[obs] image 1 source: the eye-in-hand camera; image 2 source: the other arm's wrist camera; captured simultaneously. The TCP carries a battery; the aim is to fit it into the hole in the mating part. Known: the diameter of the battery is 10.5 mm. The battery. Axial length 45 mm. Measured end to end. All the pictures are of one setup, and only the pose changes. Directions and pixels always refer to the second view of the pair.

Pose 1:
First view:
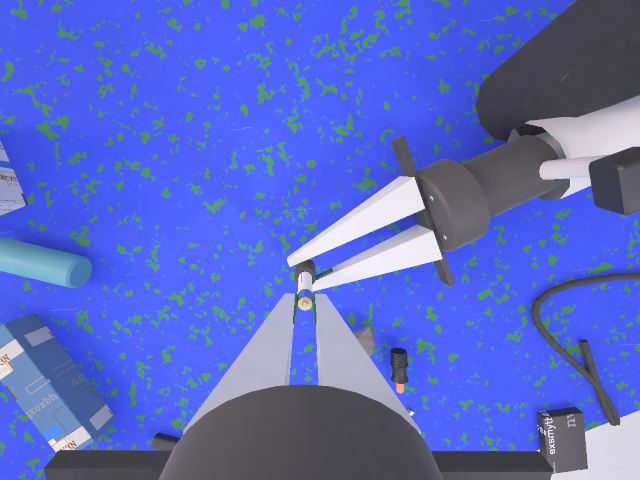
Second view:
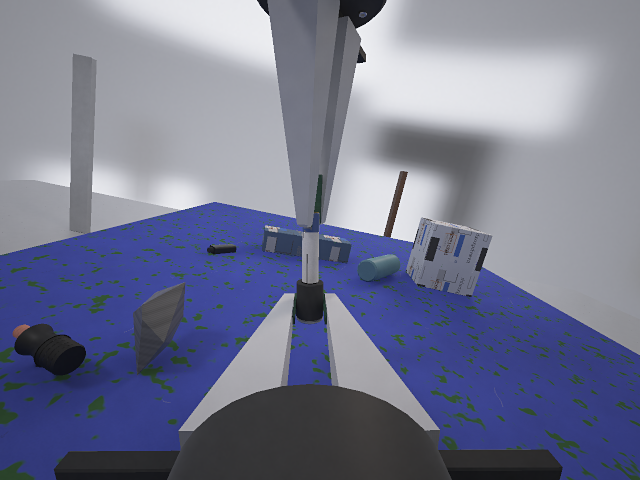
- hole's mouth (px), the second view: (309, 281)
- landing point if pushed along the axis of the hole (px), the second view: (310, 281)

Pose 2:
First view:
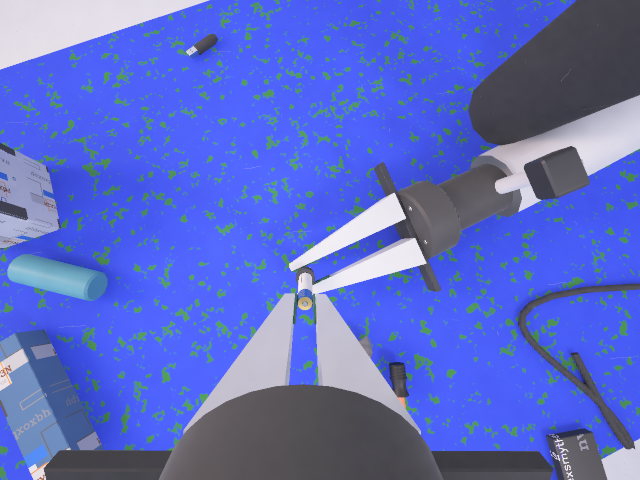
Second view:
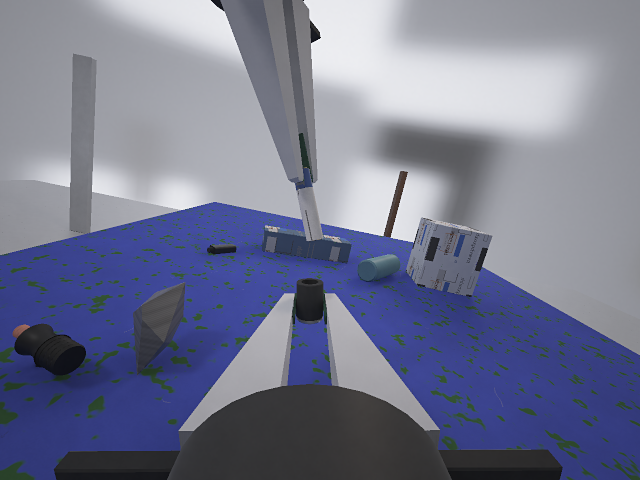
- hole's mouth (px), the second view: (309, 281)
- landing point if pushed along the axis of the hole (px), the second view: (314, 282)

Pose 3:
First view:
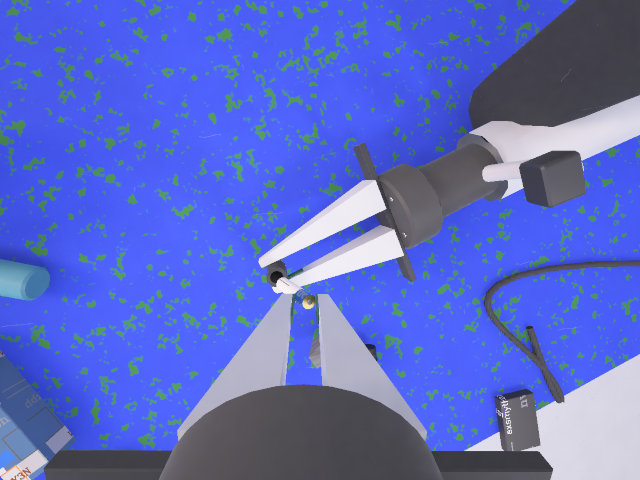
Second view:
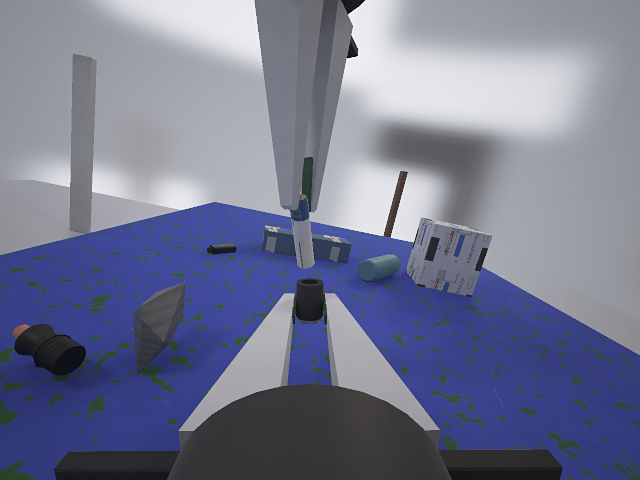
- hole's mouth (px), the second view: (309, 281)
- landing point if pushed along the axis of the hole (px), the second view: (305, 283)
